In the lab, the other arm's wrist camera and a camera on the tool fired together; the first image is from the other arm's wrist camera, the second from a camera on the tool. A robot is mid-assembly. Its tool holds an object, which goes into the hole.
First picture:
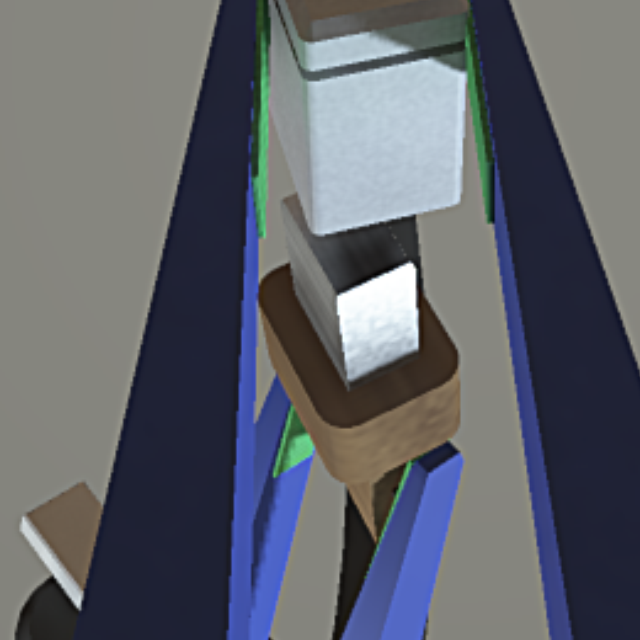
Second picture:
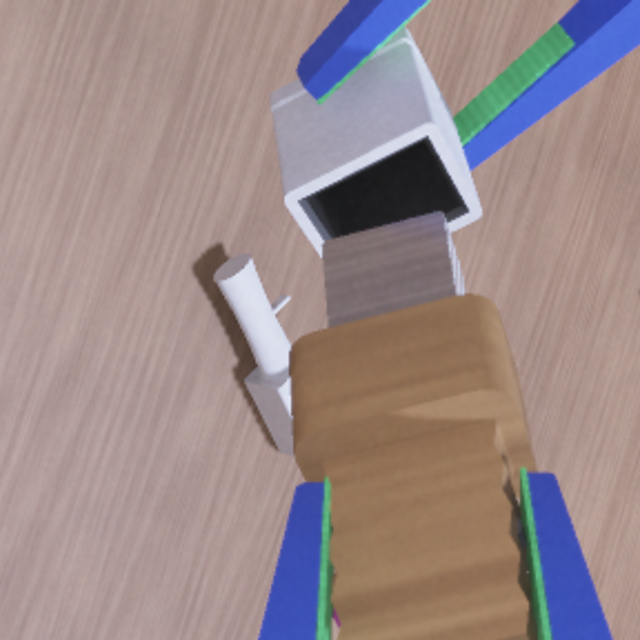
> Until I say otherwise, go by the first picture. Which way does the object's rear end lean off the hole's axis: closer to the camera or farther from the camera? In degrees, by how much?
6° farther

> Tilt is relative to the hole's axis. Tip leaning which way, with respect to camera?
Toward the camera.

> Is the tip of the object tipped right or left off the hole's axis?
Left

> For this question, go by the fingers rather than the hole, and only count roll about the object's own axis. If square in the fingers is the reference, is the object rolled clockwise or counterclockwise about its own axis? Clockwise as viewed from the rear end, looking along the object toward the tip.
Counterclockwise

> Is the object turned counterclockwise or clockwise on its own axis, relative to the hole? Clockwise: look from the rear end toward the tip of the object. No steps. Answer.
Clockwise

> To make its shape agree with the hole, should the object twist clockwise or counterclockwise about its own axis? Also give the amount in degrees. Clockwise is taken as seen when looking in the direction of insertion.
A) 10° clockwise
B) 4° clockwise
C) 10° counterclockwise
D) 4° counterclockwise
C

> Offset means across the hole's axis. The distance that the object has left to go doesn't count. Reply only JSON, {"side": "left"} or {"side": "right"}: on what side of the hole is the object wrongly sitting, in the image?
{"side": "left"}

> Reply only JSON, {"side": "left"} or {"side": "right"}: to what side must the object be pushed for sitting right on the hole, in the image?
{"side": "right"}
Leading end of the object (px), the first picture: (345, 230)
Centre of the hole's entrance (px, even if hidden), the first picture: (360, 144)
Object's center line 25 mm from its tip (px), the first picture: (359, 350)
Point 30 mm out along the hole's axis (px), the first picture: (363, 326)
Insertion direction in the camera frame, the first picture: [0.02, -0.72, -0.69]
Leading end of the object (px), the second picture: (392, 253)
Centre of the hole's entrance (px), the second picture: (385, 206)
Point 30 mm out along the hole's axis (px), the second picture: (420, 356)
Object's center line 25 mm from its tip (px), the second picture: (411, 408)
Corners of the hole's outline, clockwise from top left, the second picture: (306, 203), (424, 143), (461, 210), (347, 266)
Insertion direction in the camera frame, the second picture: [-0.20, -0.71, 0.68]
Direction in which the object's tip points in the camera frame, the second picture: [-0.14, -0.78, 0.61]
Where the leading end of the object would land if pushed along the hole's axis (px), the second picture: (378, 195)
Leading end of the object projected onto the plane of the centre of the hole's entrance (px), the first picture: (342, 148)
